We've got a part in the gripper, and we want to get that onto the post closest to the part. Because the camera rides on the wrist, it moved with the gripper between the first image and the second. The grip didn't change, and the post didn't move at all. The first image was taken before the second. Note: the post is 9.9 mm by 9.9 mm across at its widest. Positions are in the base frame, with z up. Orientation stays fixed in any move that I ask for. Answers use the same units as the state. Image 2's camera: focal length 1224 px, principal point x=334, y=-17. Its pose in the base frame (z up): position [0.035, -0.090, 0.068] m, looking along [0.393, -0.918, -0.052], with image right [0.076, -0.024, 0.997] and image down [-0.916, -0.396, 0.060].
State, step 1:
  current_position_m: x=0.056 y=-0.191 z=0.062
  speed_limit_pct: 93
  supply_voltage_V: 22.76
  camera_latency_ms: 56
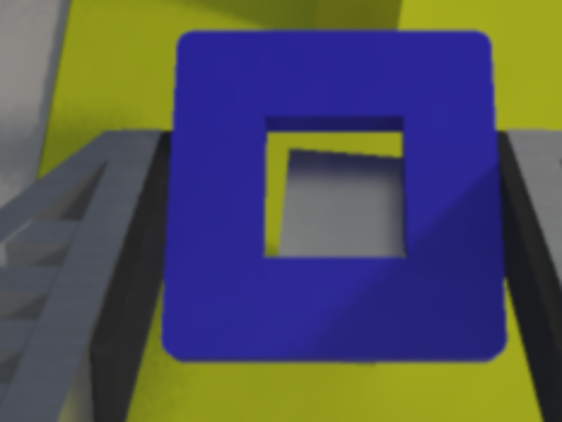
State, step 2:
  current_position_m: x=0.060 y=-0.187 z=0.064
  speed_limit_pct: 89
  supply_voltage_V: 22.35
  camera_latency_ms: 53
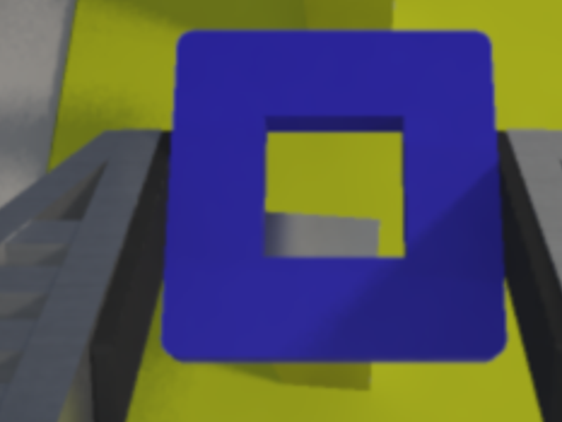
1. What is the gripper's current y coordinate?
-0.187

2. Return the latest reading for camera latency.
53 ms

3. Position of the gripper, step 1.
x=0.056 y=-0.191 z=0.062

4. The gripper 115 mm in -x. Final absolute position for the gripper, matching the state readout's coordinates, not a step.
x=-0.055 y=-0.187 z=0.064
